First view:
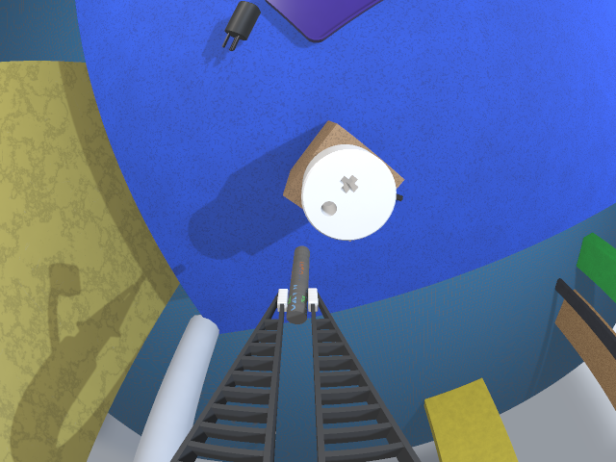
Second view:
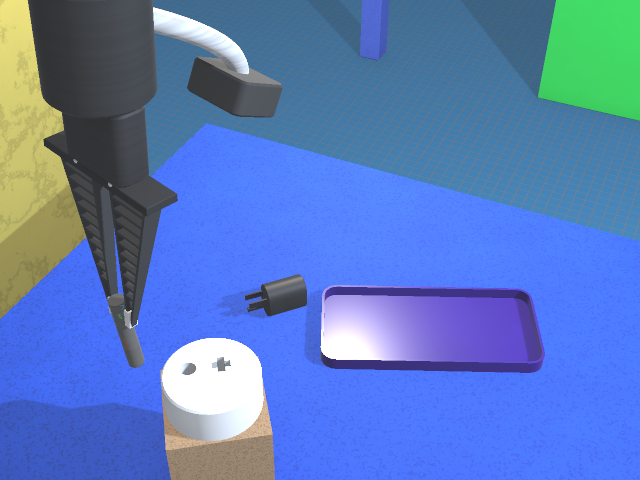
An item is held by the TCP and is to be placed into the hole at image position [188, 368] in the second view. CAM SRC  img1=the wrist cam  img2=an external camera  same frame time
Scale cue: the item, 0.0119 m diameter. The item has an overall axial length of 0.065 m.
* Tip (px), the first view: (302, 252)
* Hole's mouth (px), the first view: (329, 208)
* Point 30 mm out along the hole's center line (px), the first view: (332, 224)
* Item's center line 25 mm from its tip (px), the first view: (300, 273)
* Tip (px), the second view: (136, 361)
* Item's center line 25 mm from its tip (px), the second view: (129, 338)
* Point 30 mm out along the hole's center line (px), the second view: (184, 341)
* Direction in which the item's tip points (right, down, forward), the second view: [0.07, 0.74, 0.67]
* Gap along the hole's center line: 16.3 mm
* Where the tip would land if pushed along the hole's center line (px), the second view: (139, 376)
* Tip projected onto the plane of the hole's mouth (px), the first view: (302, 242)

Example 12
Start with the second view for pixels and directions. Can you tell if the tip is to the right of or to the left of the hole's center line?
Left

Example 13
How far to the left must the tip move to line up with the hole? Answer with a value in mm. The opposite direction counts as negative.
-35.9

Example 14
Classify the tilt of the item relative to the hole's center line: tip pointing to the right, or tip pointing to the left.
Right

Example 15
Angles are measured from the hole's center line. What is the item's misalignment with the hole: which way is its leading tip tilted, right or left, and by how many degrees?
Right, 4.8 degrees

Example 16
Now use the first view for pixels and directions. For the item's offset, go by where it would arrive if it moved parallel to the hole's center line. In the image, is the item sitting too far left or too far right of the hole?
Left

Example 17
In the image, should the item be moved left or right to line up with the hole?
Right
